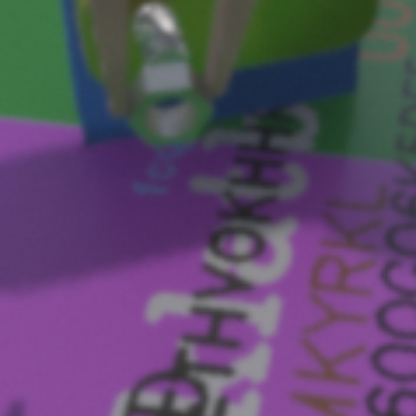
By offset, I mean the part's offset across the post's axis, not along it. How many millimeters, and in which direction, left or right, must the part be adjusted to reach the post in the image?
1.6 mm, right
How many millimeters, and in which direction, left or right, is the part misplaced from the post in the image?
1.6 mm, left
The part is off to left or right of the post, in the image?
Left
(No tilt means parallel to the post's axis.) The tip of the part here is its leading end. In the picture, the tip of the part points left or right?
right
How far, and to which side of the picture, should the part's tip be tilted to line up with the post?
7° to the left
